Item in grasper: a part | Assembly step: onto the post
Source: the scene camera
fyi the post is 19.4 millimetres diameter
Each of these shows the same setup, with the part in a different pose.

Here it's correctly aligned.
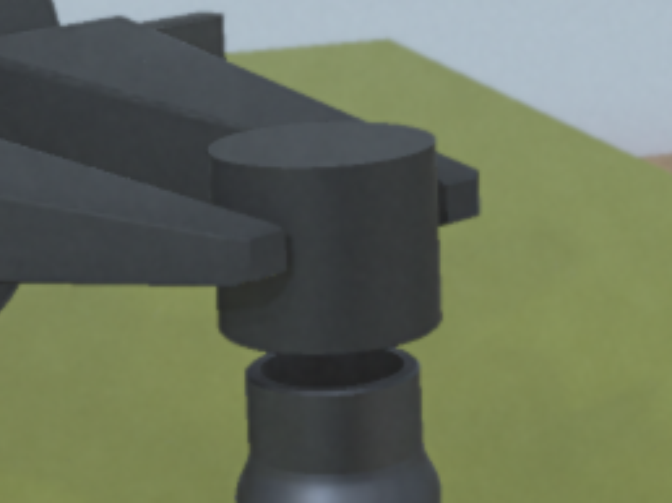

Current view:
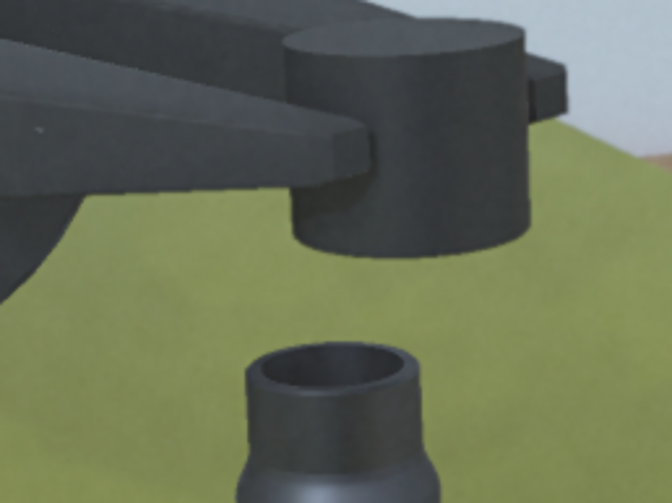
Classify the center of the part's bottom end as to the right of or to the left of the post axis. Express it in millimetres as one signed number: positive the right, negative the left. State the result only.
9.0
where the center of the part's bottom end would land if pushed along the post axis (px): (417, 396)

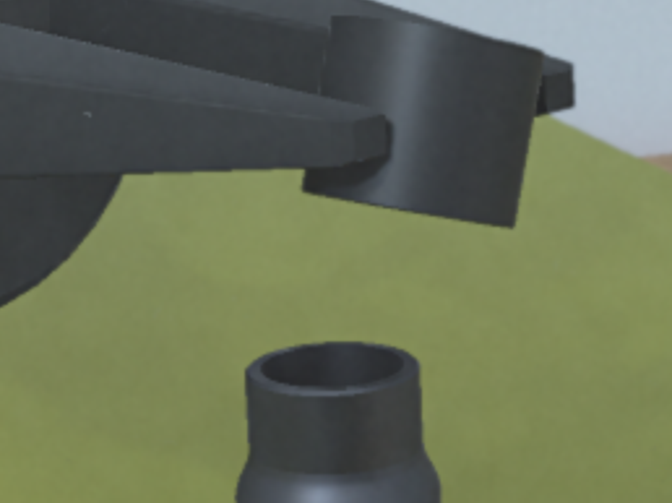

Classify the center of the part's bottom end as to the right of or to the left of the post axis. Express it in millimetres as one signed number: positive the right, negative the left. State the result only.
9.1
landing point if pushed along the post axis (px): (412, 334)
